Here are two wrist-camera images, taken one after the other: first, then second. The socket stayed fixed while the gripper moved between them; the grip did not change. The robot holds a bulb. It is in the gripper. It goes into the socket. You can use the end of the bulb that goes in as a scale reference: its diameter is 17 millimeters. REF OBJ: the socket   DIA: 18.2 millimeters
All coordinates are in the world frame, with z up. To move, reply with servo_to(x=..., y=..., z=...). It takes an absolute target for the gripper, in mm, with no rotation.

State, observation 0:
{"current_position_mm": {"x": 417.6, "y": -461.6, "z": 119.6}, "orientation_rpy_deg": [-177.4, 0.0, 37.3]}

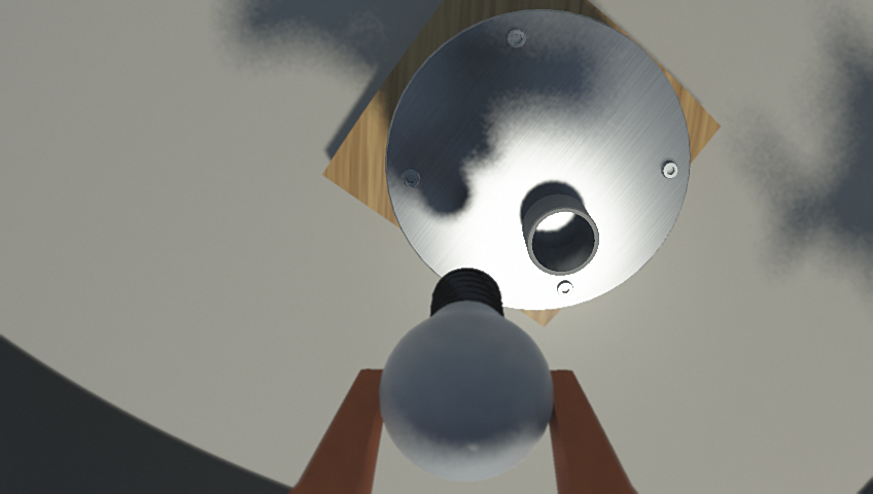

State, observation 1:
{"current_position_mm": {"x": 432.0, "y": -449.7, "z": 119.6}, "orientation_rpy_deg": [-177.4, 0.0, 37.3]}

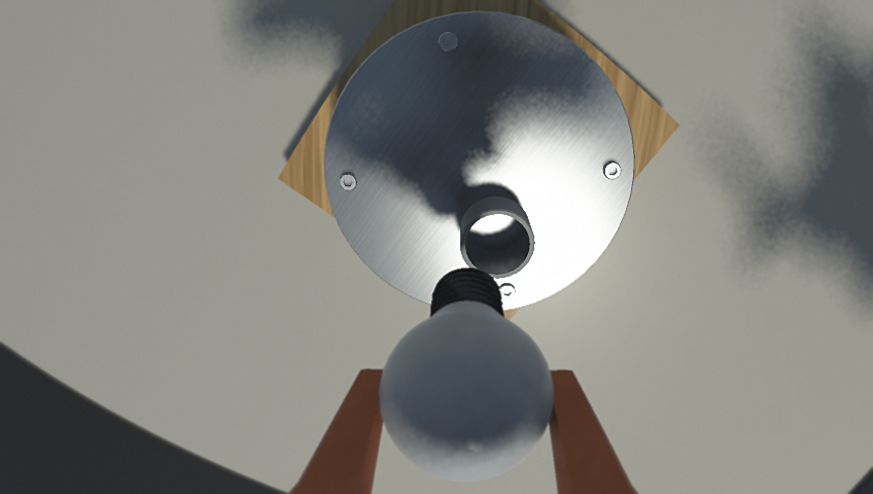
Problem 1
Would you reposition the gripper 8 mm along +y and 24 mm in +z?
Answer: servo_to(x=432.0, y=-441.7, z=143.6)
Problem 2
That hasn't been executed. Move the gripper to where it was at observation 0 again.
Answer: servo_to(x=417.6, y=-461.6, z=119.6)
